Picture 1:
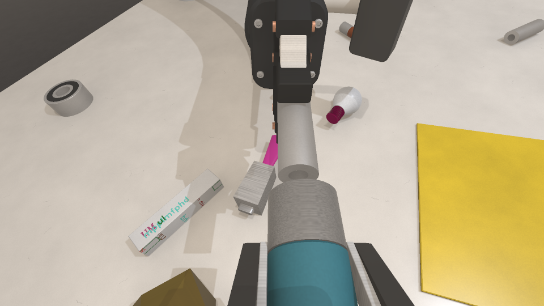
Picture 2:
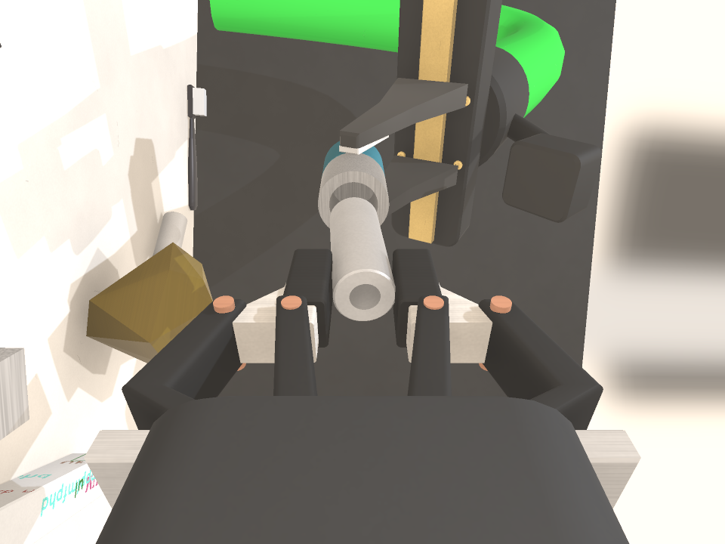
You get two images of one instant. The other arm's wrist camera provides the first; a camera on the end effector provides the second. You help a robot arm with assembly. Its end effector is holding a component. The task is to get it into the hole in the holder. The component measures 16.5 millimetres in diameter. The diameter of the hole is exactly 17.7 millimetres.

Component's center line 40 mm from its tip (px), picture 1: (293, 106)
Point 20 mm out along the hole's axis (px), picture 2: (353, 230)
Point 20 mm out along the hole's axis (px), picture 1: (298, 156)
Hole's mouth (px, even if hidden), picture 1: (302, 197)
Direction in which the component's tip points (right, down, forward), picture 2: [-0.08, -0.53, 0.84]
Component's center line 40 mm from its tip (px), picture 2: (363, 284)
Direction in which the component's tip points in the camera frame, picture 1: [-0.01, 0.81, -0.59]
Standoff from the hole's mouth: 10.2 mm
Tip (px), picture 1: (298, 175)
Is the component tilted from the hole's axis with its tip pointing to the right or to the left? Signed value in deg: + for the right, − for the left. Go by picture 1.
-1
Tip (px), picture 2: (353, 219)
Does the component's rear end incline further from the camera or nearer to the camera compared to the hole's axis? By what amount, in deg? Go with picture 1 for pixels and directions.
Nearer, 3°
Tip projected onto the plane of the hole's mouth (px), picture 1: (300, 197)
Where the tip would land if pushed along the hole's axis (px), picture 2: (353, 207)
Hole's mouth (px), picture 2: (353, 205)
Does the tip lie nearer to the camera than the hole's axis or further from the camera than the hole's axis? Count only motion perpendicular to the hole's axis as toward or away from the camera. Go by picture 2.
Further
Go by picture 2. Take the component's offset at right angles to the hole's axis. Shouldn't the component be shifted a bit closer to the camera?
Yes
